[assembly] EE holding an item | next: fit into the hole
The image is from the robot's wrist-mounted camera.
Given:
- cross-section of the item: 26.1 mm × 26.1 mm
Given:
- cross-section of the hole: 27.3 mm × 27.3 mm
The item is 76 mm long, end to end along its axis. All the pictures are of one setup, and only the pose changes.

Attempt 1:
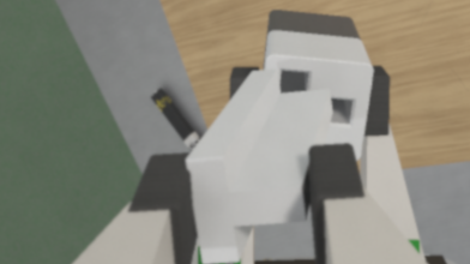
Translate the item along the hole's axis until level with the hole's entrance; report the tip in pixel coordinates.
(293, 94)
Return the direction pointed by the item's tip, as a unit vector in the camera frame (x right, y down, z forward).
[0.10, -0.14, 0.98]
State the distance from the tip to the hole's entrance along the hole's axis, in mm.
8.4 mm

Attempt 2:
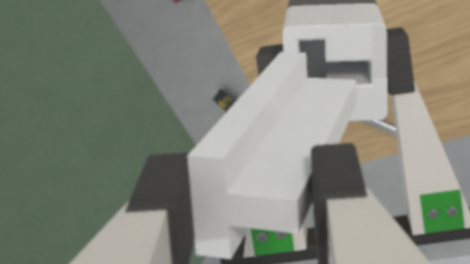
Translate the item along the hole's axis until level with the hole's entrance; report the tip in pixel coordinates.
(319, 67)
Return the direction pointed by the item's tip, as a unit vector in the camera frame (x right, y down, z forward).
[0.23, -0.22, 0.95]
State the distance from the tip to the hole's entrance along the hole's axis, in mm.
22.8 mm

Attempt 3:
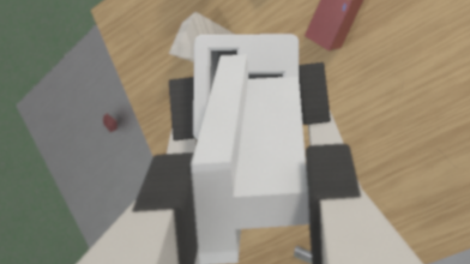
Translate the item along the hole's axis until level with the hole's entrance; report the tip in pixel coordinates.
(262, 86)
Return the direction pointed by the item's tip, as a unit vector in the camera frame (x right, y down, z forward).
[-0.06, -0.22, 0.97]
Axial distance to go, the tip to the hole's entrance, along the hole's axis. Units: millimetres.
Hard to tell when looking along the axis: roughly 8 to 33 mm. A side view would settle it.

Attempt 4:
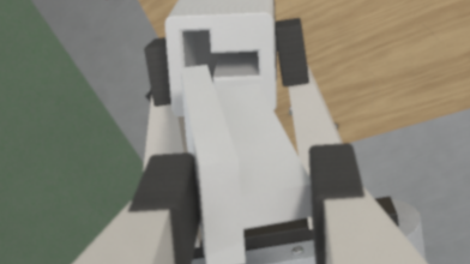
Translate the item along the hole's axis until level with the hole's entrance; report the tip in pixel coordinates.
(225, 81)
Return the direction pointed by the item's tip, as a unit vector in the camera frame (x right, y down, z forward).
[-0.26, -0.17, 0.95]
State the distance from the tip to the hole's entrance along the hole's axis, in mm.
17.0 mm
